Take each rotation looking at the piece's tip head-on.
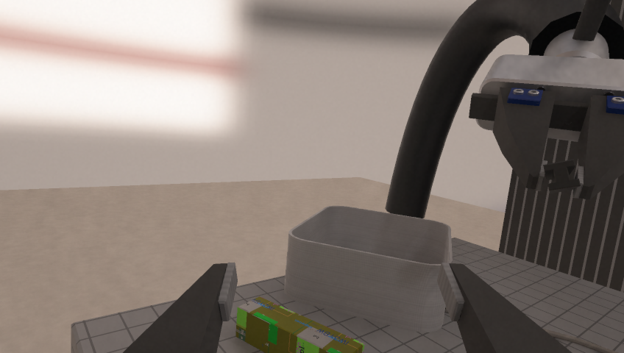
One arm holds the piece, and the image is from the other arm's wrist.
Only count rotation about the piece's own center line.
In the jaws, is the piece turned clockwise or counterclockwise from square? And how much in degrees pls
23° counterclockwise
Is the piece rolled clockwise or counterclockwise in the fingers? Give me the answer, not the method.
counterclockwise
